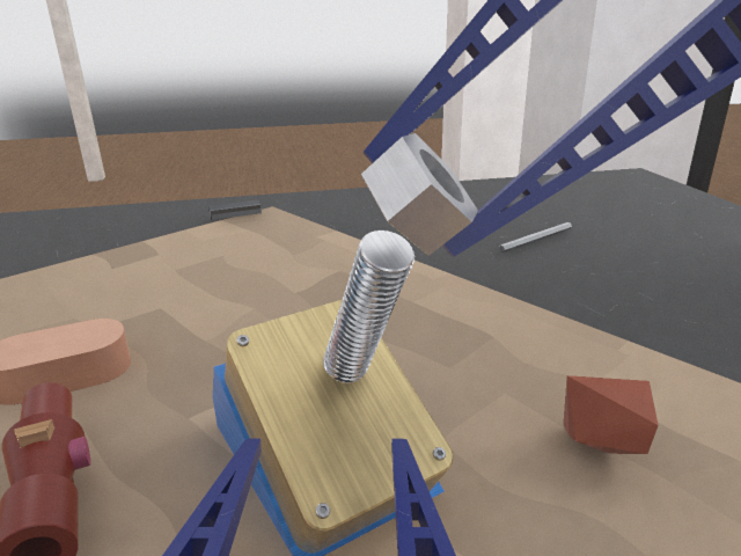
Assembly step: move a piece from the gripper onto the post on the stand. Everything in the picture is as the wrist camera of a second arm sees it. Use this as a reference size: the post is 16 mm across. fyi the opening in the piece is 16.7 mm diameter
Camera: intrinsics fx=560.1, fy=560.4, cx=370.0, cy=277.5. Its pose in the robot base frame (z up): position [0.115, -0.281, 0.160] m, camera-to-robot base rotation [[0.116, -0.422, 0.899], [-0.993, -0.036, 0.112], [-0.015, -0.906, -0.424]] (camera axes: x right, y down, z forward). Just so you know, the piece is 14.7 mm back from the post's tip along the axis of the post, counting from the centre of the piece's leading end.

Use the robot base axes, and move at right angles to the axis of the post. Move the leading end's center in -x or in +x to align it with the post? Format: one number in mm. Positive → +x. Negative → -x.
0

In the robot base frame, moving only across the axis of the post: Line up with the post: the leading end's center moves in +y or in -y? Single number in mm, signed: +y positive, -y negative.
0
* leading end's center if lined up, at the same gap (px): [402, 210]

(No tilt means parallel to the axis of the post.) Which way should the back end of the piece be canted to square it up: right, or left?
It should be canted left.

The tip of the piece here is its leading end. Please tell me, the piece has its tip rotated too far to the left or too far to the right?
Too far to the left.
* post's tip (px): [387, 249]
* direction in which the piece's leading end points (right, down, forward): [-0.72, 0.57, 0.40]

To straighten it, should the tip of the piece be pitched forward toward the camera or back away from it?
The tip should be pitched back away from the camera.

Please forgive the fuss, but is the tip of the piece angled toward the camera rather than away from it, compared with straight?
Yes
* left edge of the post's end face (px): [363, 240]

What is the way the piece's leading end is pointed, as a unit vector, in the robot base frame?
[0.03, 0.74, -0.68]
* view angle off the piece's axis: 73°

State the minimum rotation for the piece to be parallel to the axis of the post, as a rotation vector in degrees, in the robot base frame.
[-28, -13, -15]
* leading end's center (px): [401, 210]
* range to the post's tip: 15.4 cm
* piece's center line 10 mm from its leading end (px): [431, 185]
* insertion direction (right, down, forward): [-0.23, 0.64, 0.73]
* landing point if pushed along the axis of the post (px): [386, 249]
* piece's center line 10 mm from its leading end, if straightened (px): [412, 179]
